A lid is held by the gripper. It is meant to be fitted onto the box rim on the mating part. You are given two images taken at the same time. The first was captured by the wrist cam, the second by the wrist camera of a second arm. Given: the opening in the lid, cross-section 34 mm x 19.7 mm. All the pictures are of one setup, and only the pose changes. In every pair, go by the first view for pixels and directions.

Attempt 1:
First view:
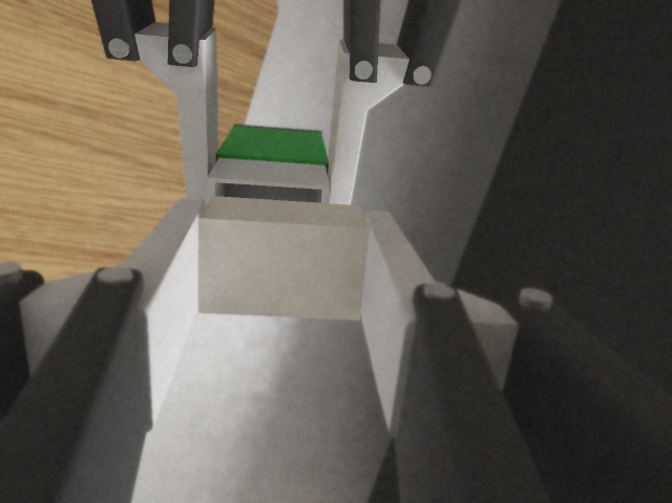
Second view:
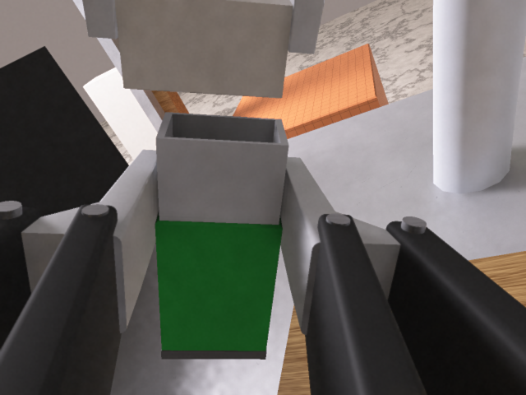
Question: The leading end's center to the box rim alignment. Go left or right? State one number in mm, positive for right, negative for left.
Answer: -5.0

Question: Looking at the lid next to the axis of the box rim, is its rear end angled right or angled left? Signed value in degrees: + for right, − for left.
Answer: 0

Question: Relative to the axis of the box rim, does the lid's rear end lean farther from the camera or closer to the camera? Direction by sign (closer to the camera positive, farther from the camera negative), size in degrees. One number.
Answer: 3

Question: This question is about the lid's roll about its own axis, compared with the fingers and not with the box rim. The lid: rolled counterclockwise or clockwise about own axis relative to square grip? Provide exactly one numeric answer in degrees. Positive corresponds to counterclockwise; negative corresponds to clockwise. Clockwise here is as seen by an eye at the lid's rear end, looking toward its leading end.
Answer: 0

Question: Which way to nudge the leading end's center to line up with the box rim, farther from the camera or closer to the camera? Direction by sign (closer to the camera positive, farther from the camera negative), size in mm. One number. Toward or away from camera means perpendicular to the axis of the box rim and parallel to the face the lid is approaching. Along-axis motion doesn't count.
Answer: 3.1

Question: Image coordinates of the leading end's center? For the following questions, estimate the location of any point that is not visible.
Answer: (283, 242)

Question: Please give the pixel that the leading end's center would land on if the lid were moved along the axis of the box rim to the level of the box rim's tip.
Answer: (284, 226)

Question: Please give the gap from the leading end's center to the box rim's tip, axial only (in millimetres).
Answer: 11.7

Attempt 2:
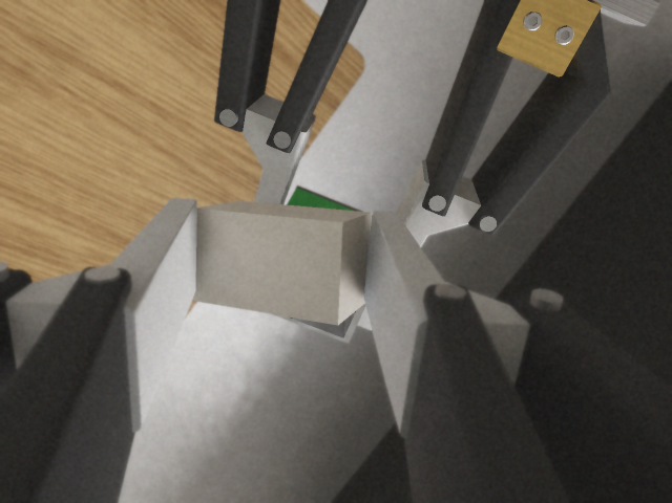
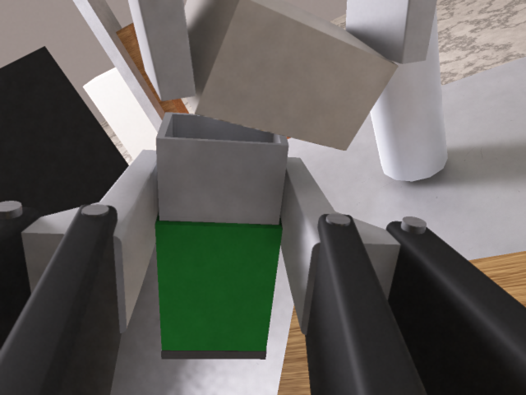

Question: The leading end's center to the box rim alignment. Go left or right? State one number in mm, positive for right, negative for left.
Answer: 5.3

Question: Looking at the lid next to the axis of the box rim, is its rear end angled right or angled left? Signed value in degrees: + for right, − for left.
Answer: -20

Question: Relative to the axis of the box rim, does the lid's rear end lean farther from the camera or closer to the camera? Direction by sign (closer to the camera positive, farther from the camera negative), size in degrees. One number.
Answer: 3

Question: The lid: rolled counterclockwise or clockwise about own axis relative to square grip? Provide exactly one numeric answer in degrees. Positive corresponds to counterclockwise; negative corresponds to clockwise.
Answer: 2

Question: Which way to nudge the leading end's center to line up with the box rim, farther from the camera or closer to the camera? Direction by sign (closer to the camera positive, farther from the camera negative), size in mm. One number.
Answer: -18.1

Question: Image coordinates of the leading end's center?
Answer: (301, 249)

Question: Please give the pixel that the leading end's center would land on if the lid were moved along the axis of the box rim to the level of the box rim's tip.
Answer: (306, 235)

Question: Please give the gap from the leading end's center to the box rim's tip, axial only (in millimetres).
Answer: 11.9

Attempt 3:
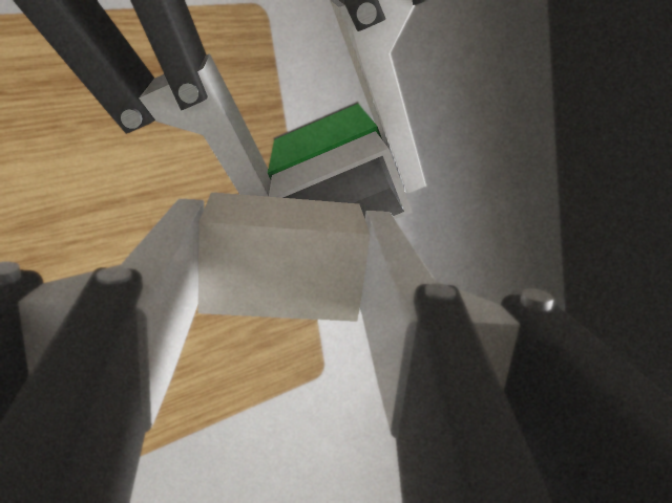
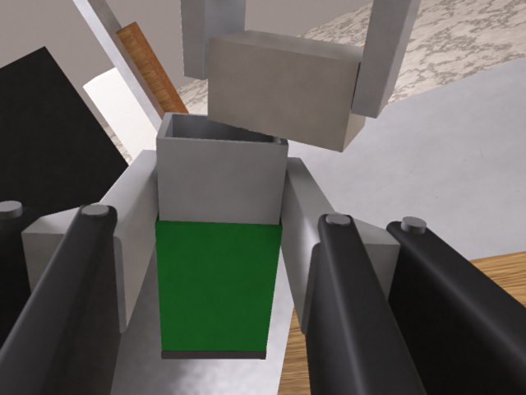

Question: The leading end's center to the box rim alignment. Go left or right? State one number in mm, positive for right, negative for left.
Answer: 15.4

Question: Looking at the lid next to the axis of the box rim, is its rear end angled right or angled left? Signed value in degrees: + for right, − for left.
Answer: 1

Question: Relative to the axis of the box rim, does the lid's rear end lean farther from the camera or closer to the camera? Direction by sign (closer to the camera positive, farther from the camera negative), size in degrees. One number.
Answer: -2

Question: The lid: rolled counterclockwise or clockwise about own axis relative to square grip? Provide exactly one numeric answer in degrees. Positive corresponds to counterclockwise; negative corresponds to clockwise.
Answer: -1

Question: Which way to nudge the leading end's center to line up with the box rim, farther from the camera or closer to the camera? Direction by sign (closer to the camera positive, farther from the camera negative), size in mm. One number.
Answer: 7.0

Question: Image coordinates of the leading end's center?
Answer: (283, 238)

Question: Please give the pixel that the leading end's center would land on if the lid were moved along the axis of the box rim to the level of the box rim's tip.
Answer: (283, 236)

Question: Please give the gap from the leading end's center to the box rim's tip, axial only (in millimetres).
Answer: 1.5
